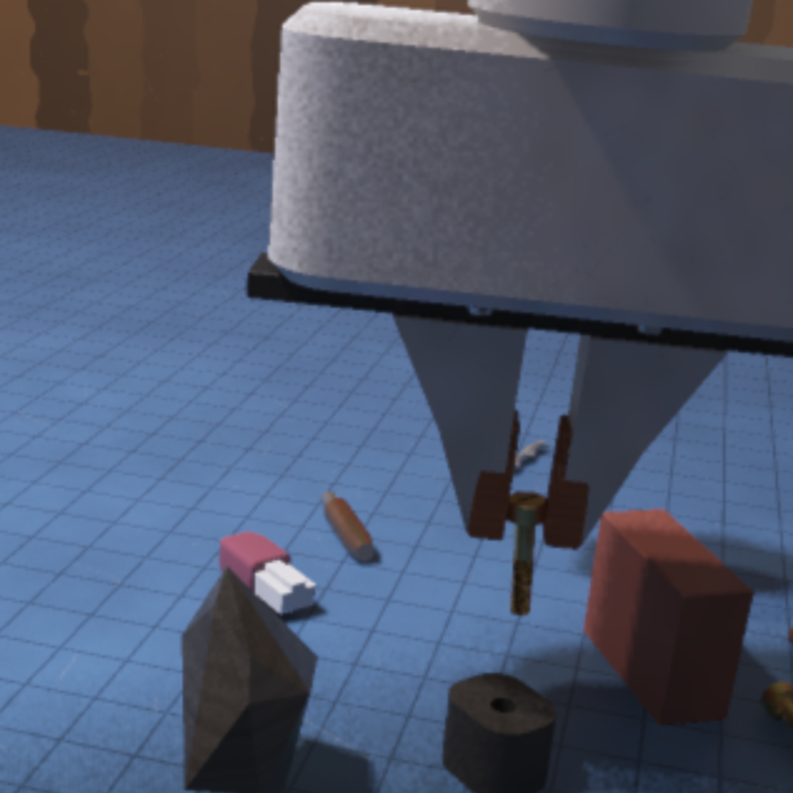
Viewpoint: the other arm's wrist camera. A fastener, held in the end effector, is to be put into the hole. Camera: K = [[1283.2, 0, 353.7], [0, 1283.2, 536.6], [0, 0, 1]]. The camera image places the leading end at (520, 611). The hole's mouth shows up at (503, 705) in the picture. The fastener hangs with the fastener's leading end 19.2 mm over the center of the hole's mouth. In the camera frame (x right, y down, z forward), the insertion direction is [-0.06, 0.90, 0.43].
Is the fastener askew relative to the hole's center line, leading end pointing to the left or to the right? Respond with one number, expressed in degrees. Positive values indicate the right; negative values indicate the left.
3
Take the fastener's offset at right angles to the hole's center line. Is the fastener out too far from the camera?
Yes
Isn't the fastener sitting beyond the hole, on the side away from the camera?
Yes
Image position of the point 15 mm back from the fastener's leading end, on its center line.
(523, 555)
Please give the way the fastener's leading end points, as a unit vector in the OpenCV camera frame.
[0.00, 0.90, 0.43]
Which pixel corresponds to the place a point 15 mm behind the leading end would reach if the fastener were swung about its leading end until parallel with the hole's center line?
(527, 555)
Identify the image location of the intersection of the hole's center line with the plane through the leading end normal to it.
(512, 635)
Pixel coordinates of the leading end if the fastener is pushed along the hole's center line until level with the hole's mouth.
(511, 680)
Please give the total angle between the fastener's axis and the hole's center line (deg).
3
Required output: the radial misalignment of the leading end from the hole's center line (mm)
12
